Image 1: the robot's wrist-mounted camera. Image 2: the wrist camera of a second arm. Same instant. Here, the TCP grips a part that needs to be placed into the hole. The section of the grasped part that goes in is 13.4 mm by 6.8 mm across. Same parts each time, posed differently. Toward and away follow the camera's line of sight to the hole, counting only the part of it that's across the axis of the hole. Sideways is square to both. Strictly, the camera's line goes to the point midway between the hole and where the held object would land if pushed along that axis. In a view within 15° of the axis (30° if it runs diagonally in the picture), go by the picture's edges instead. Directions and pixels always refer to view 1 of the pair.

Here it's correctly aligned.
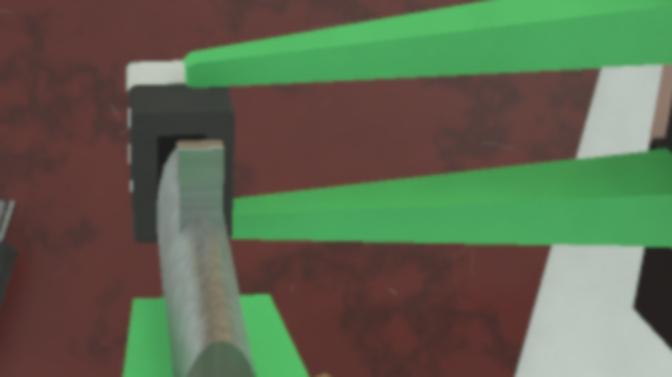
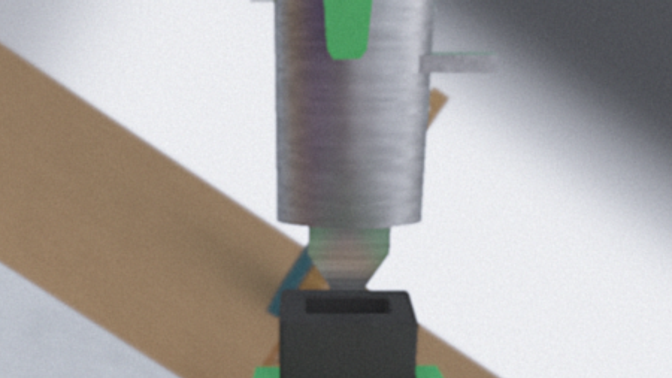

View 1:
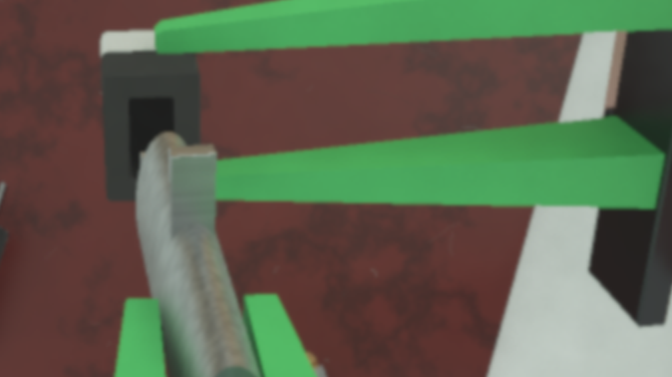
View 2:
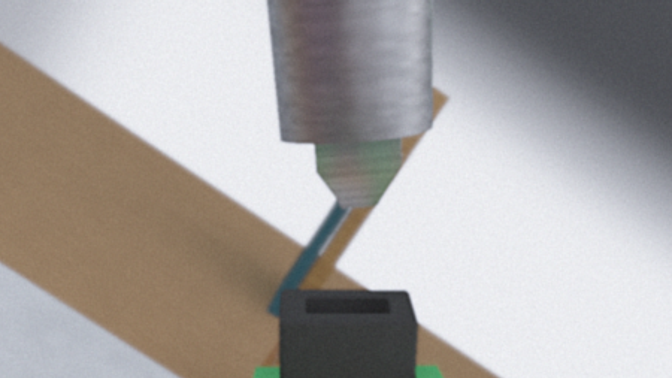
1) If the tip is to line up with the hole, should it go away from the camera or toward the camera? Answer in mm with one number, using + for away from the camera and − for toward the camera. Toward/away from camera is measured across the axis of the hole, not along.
1.7

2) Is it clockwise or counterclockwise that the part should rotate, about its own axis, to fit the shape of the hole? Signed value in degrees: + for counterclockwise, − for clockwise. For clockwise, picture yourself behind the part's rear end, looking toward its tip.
0

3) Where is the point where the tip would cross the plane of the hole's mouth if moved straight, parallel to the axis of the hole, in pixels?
(154, 129)

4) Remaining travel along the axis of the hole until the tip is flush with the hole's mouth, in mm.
17.3 mm

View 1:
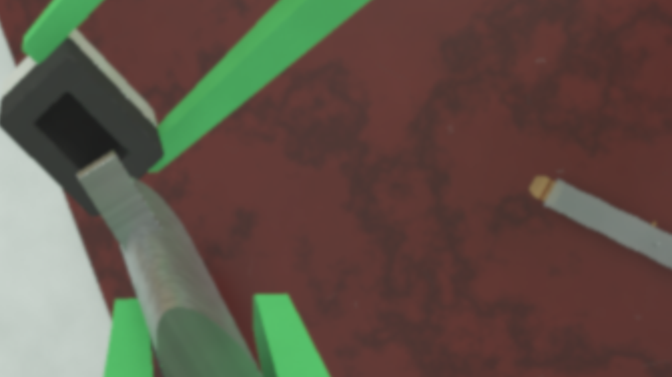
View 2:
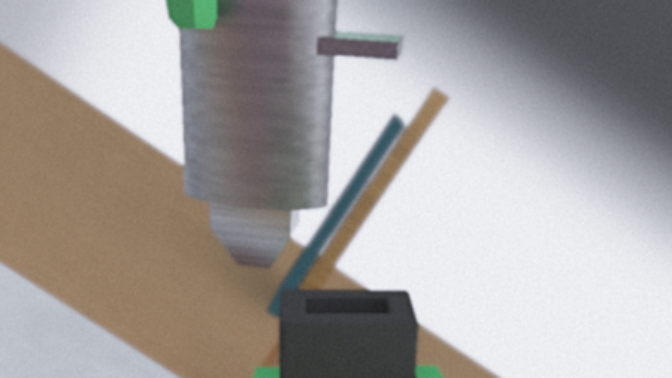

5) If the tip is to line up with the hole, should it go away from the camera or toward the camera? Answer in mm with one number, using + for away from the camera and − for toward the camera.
-12.8

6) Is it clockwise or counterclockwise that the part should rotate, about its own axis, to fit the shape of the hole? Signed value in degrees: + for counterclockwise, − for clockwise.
12

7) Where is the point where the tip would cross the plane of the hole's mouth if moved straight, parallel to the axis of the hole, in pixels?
(144, 206)

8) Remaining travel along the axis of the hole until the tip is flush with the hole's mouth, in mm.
7.1 mm

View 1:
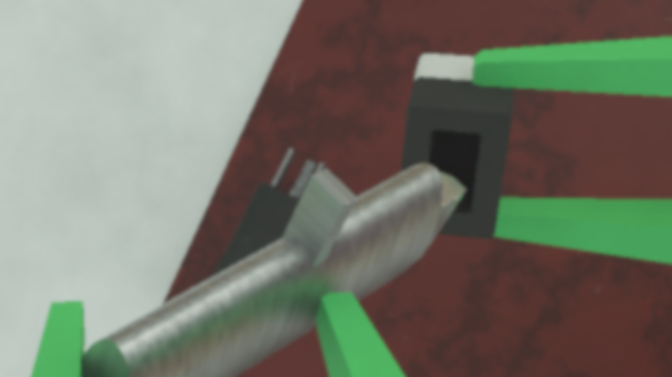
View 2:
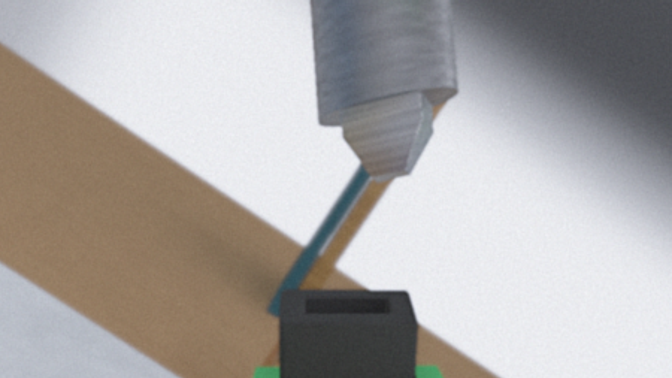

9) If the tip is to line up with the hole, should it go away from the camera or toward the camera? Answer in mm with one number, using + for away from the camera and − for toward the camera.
6.5

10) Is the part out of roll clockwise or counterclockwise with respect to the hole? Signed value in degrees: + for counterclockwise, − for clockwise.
-24

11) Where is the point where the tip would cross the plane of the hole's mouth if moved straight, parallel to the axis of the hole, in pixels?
(460, 136)

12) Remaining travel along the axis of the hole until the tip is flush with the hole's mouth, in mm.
21.8 mm

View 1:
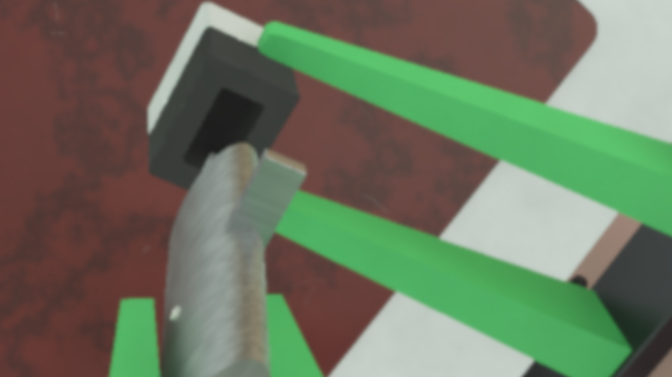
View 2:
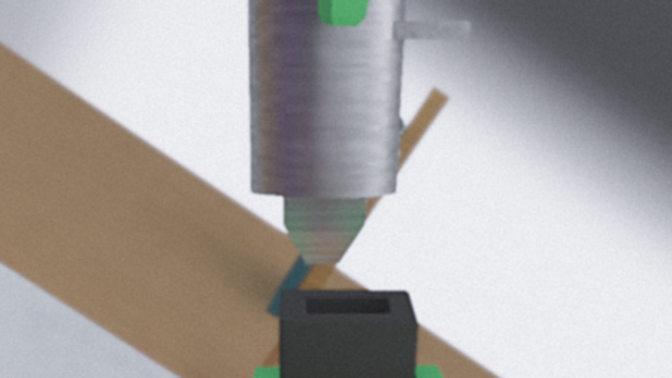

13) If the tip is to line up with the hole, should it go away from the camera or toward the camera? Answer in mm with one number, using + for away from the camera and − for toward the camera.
-3.6

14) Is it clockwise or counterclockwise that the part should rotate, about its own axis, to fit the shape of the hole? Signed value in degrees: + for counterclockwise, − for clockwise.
-2

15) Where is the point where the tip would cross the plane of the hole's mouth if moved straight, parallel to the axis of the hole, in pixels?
(210, 157)

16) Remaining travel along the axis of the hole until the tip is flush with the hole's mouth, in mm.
7.6 mm

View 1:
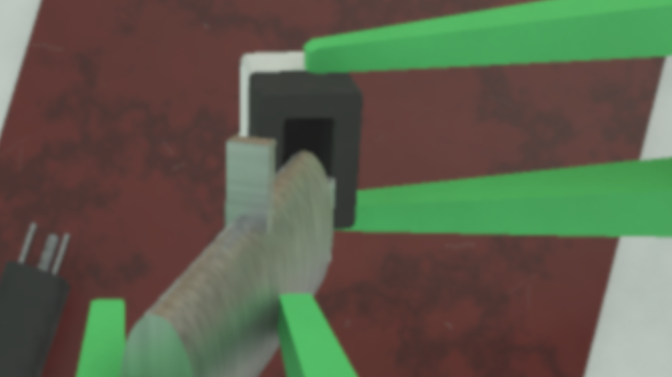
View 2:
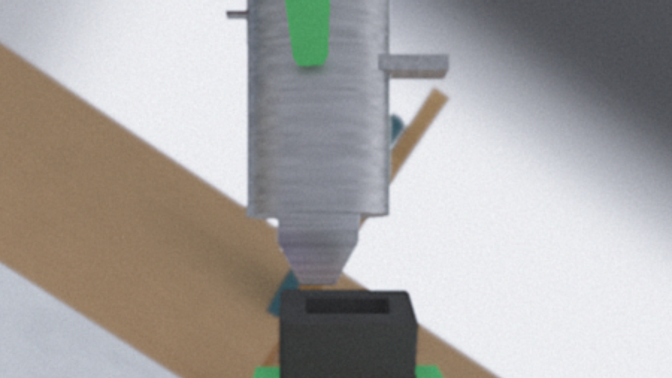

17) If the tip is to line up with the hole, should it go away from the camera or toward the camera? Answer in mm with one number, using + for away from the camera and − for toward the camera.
-5.2

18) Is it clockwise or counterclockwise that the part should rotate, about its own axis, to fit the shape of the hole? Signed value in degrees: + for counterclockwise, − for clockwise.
0

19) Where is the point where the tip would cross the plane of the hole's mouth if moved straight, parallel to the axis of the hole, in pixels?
(318, 192)

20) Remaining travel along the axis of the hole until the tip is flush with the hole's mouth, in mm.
4.2 mm
